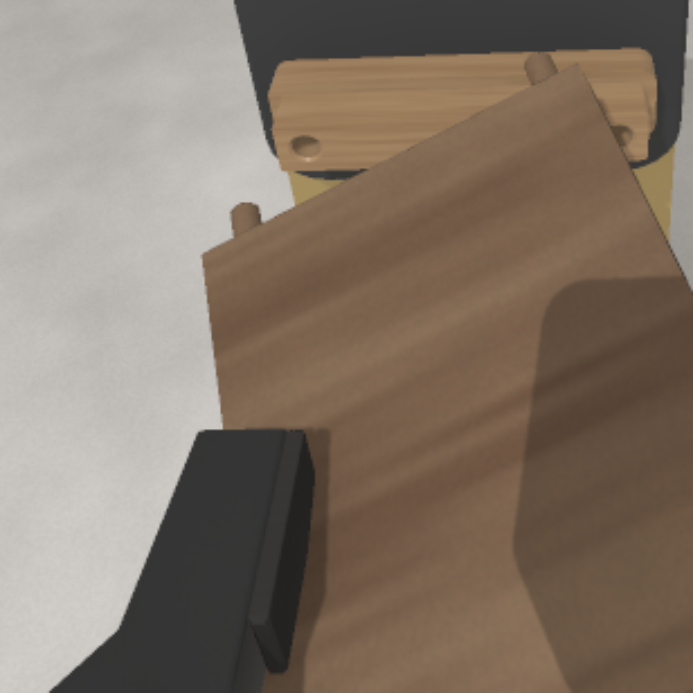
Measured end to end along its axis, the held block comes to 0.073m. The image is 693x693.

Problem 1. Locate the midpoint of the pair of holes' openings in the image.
(461, 143)
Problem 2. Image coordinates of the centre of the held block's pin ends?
(388, 134)
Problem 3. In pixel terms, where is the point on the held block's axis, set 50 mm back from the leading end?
(497, 499)
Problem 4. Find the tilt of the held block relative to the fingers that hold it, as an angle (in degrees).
22°
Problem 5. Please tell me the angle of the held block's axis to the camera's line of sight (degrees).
53°
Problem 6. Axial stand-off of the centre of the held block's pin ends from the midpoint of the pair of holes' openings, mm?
5.3 mm
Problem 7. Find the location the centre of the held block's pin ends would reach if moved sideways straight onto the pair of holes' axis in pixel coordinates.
(460, 168)
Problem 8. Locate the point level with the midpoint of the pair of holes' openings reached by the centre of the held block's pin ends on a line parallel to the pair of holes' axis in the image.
(392, 110)
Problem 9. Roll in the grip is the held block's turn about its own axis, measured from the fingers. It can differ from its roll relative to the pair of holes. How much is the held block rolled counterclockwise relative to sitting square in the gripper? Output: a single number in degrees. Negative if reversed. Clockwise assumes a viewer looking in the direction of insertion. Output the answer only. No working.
18
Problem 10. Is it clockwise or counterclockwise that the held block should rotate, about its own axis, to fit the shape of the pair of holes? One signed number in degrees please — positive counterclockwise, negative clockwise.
-21
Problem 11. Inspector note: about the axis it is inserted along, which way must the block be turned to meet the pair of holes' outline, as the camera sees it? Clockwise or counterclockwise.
clockwise
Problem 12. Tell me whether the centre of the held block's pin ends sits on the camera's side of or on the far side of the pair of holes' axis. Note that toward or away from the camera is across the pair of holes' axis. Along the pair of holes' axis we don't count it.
camera's side
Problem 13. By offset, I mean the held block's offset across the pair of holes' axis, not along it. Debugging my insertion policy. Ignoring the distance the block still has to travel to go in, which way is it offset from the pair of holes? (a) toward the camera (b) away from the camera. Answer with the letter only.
a
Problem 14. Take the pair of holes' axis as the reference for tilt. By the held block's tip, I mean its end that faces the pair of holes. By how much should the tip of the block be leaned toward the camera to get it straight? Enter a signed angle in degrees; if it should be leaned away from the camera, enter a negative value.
-10°
